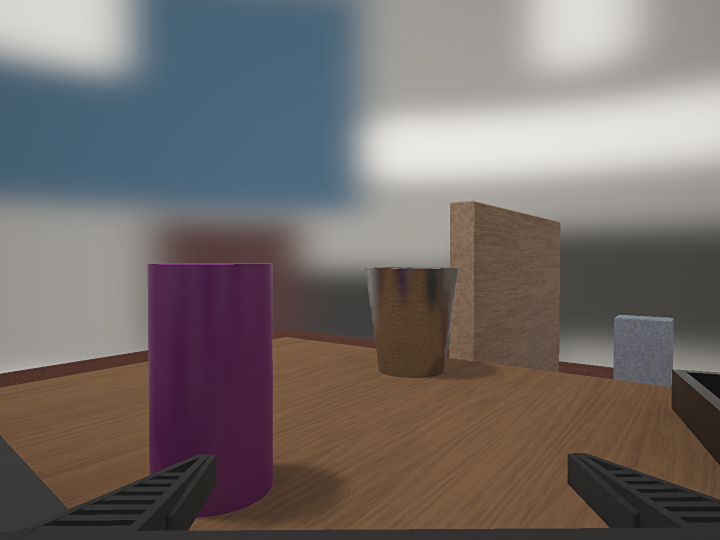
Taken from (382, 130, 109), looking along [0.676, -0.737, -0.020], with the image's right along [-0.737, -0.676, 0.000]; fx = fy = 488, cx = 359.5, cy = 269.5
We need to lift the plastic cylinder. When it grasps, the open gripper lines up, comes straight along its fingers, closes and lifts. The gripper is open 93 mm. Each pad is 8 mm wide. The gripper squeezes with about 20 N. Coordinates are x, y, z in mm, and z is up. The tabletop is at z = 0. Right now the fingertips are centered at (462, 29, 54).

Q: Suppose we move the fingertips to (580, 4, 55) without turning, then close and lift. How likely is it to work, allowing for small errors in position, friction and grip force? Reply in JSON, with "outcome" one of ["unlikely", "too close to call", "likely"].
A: {"outcome": "too close to call"}

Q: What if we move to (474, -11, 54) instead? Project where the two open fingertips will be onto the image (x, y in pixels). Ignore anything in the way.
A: (302, 422) and (572, 421)
